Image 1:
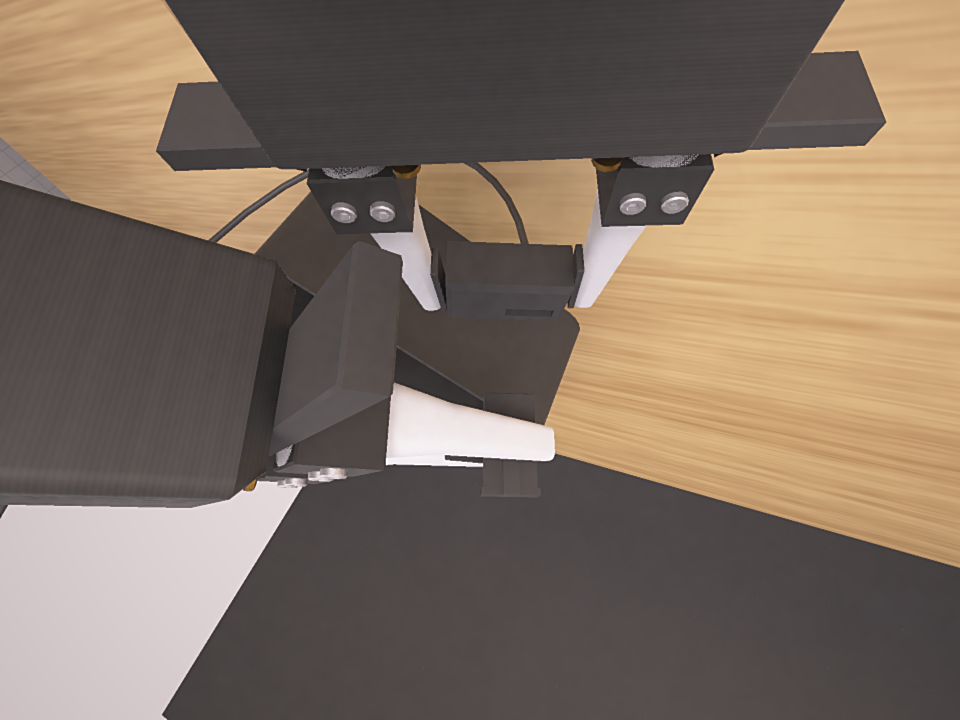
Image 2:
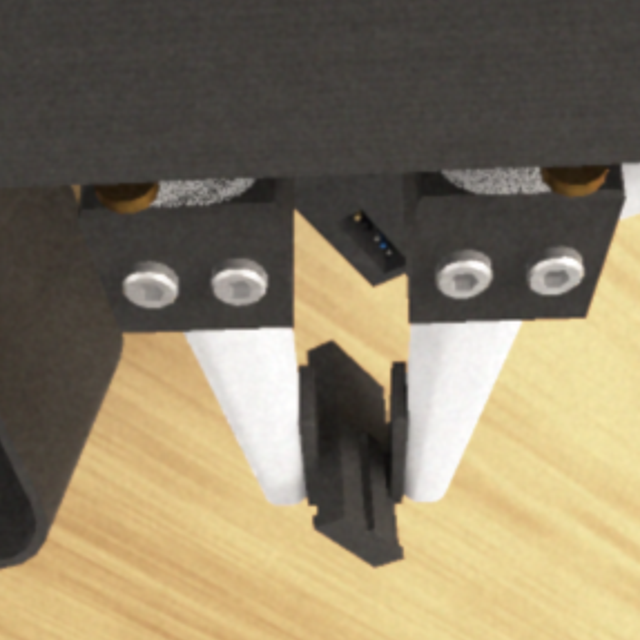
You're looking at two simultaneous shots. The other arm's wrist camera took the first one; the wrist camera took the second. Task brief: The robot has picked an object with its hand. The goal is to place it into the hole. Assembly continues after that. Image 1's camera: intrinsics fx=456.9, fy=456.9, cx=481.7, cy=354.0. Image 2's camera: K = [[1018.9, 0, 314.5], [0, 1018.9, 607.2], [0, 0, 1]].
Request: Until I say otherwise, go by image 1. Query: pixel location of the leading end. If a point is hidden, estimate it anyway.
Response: (508, 395)

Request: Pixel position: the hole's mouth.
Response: (529, 313)

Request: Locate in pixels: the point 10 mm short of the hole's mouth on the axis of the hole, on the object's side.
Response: (529, 341)

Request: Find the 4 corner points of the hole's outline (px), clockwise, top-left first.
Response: (506, 309), (554, 310), (551, 316), (504, 315)

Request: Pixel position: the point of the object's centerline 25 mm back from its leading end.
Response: (509, 479)

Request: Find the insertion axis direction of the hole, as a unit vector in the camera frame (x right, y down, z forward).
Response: [0.01, -0.94, 0.34]

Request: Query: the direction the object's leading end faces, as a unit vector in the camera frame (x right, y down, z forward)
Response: [0.01, -0.92, 0.40]

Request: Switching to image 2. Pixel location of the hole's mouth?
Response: (373, 243)

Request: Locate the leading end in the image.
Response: (346, 368)

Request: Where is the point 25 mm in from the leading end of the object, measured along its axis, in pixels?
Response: (358, 515)

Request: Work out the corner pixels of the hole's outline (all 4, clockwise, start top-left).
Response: (335, 222), (361, 209), (410, 263), (385, 273)

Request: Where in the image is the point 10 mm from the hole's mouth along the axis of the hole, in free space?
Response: (375, 293)

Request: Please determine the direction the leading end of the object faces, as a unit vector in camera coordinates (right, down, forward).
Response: [-0.05, -0.92, 0.38]

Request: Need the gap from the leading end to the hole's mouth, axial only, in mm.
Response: 27.1 mm

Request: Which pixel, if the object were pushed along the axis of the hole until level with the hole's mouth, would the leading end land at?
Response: (343, 222)

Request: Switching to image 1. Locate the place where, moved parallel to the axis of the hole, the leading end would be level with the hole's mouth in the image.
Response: (507, 314)

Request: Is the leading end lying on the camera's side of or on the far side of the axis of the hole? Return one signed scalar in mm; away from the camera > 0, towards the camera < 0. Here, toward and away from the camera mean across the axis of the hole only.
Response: 0.6

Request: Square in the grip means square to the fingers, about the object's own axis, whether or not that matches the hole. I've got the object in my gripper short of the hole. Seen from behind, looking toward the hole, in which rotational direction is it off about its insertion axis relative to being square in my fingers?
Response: Counter-clockwise

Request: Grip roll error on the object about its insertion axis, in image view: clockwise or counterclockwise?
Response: counterclockwise

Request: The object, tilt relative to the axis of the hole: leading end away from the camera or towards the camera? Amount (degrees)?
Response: Away, 3.5 deg

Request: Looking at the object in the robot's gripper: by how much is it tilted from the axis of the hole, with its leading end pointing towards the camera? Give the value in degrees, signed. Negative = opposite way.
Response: -3.5

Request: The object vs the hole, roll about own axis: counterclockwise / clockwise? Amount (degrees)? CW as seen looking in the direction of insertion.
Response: Clockwise, 1.2 deg

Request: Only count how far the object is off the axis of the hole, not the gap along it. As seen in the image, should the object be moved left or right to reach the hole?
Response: Right
